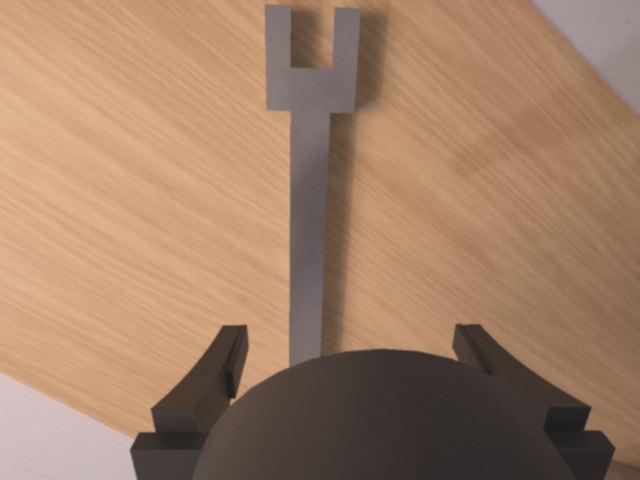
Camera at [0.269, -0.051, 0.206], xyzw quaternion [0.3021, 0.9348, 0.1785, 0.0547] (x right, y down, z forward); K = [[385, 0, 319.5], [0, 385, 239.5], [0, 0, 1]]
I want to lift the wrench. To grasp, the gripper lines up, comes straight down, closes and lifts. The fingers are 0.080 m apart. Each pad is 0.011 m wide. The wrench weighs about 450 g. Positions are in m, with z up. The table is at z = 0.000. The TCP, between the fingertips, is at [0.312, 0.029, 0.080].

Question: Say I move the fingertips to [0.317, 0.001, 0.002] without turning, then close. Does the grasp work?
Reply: Yes

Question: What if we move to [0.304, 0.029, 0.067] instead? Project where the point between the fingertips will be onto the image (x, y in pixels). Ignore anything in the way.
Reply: [362, 307]

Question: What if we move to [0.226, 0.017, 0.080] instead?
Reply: [541, 185]
